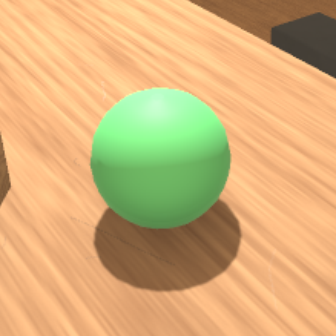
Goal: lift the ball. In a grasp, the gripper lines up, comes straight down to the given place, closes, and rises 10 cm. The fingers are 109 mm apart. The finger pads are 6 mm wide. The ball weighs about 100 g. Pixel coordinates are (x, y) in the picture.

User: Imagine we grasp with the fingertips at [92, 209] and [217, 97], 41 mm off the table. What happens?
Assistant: It's held firmly, and lifts cleanly.
